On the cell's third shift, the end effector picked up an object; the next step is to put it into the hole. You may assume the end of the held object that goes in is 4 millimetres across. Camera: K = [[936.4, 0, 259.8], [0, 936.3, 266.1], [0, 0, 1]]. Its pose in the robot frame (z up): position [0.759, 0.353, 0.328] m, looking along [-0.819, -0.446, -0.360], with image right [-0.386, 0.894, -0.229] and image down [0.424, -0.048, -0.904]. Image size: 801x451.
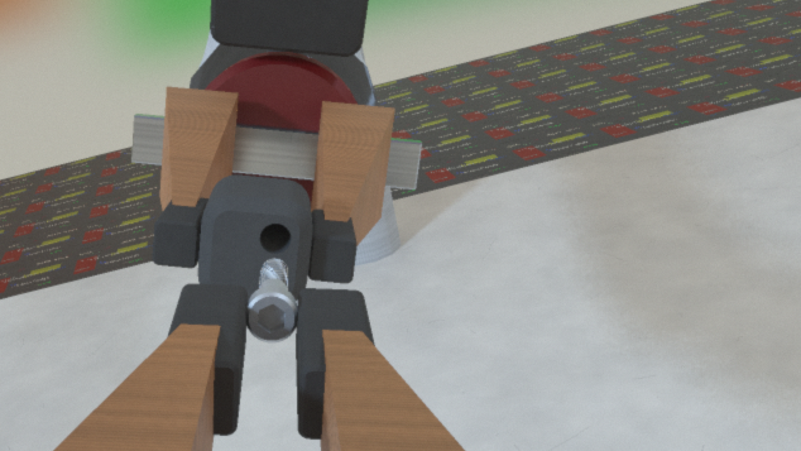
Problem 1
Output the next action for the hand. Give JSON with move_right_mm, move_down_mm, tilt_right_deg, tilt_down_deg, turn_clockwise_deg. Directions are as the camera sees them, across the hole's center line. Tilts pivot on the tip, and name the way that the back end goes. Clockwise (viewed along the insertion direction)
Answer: {"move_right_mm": -0.2, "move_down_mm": 1.8, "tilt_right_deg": 0, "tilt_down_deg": 3, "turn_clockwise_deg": 0}

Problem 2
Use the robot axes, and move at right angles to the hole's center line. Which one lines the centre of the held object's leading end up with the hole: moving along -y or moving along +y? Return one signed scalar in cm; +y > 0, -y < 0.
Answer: -0.04

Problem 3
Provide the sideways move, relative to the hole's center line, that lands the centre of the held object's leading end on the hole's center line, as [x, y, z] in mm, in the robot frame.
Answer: [0.4, -0.4, -1.7]

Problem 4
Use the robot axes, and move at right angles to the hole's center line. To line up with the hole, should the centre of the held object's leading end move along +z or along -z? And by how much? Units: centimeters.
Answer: -z, 0.17 cm
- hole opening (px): (275, 238)
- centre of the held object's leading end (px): (274, 271)
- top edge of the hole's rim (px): (275, 223)
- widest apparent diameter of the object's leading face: 28 px
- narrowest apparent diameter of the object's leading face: 27 px
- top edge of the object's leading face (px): (274, 257)
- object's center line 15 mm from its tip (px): (273, 296)
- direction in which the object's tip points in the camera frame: [0.03, -0.21, 0.98]
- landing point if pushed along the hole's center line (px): (276, 228)
